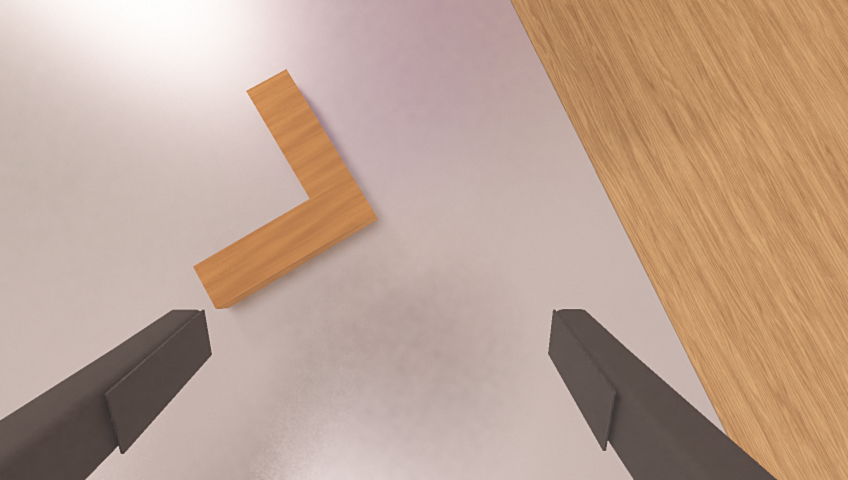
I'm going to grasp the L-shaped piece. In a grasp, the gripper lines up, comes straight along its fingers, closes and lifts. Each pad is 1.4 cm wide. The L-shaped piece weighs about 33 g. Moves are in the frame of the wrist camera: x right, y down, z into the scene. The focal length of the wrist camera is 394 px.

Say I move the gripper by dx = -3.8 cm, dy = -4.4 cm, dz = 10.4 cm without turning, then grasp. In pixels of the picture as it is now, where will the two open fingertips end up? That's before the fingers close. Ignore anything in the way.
(244, 205) and (418, 206)

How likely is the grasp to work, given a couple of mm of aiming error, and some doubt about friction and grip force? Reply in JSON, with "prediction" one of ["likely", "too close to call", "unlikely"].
{"prediction": "likely"}

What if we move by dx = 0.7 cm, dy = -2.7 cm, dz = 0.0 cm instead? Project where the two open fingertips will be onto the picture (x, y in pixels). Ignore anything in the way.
(234, 233) and (575, 234)

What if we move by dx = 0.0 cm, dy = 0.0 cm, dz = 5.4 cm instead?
(280, 301) and (508, 301)
